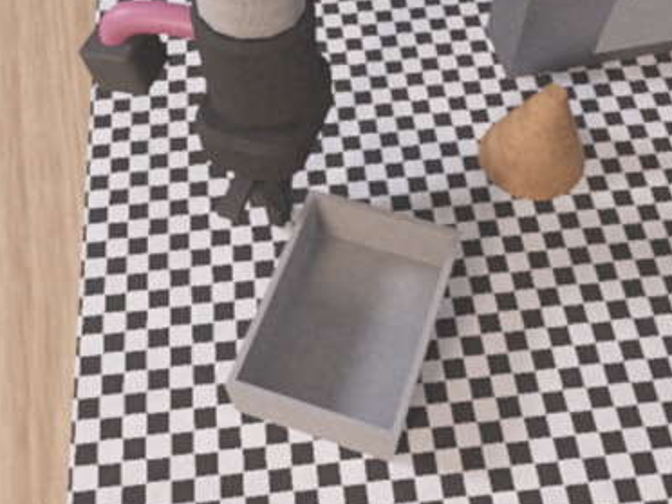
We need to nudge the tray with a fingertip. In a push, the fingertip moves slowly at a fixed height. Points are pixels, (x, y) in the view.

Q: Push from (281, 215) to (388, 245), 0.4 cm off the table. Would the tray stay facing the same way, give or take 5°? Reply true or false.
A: false
